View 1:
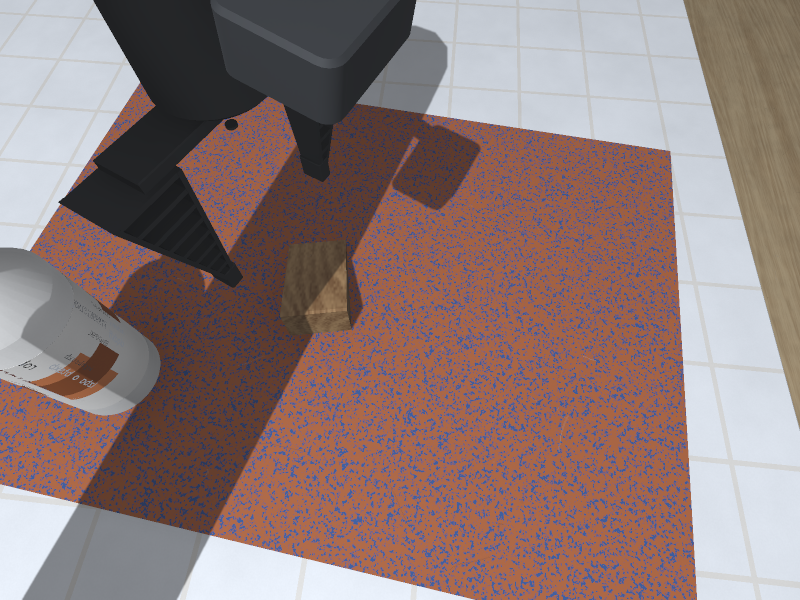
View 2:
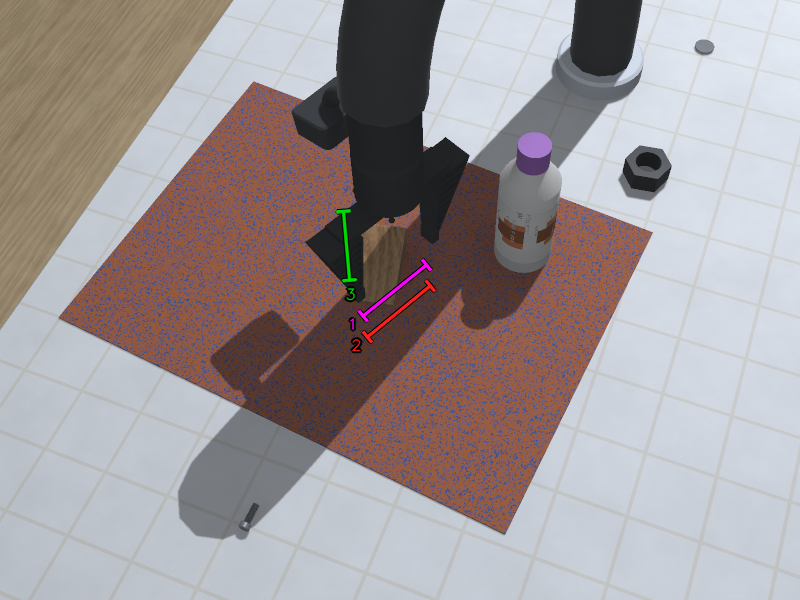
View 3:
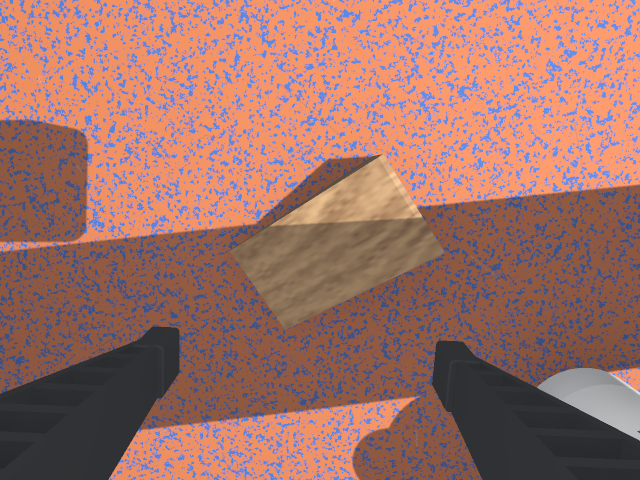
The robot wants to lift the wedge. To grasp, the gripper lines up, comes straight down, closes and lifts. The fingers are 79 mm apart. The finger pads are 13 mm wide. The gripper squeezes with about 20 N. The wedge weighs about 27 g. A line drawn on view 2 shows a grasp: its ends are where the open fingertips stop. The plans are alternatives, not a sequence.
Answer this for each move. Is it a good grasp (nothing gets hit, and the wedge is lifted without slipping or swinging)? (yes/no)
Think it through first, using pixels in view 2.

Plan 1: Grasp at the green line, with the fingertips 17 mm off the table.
Open fingertips: [343, 211] and [349, 280]
Way in: clear.
Between the pads: nothing. They close 3 mm to the side of it.
Answer: no

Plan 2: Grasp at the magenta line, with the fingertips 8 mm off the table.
Open fingertips: [363, 316] and [426, 265]
Way in: clear.
The fingers overlap it by 4 mm from their tips.
They meet a corner or a slope.
That's too steep for friction to hold.
Answer: no
